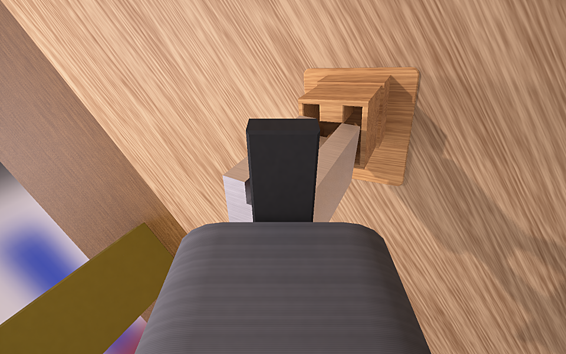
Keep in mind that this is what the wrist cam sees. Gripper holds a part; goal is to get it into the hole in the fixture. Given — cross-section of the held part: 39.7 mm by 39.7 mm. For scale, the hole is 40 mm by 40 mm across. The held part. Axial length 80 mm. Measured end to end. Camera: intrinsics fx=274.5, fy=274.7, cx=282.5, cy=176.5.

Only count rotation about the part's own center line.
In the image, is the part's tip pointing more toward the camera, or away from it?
Away
